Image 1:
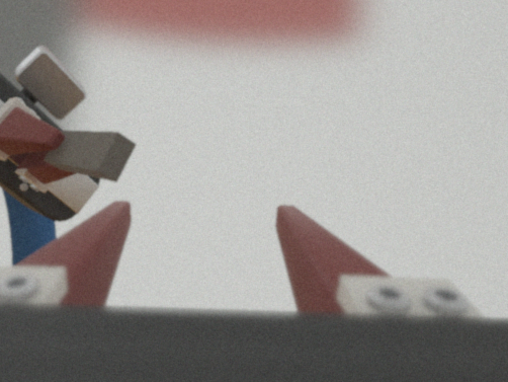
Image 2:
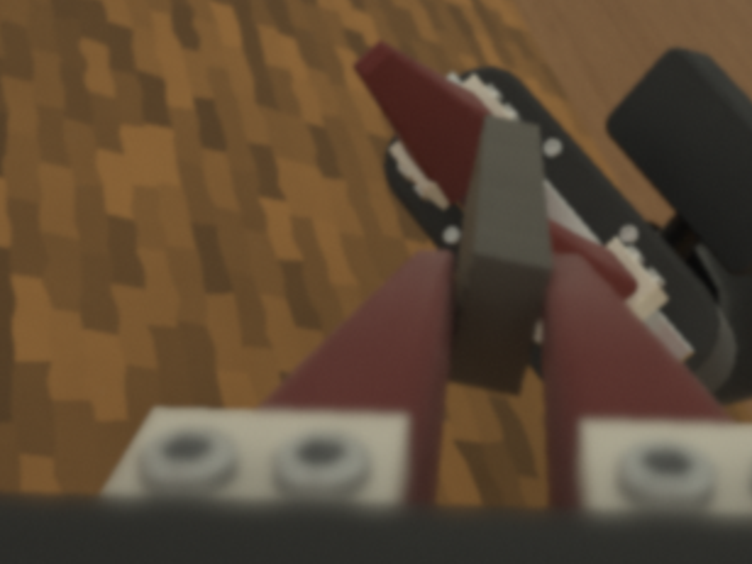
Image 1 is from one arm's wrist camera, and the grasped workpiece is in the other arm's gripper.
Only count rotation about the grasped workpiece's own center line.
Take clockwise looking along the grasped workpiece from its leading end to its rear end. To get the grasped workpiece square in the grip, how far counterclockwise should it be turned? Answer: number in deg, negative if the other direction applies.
-11
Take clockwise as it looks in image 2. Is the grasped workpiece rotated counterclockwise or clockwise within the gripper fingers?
clockwise
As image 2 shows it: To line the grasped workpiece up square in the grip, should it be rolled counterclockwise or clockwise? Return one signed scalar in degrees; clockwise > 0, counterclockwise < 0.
-11
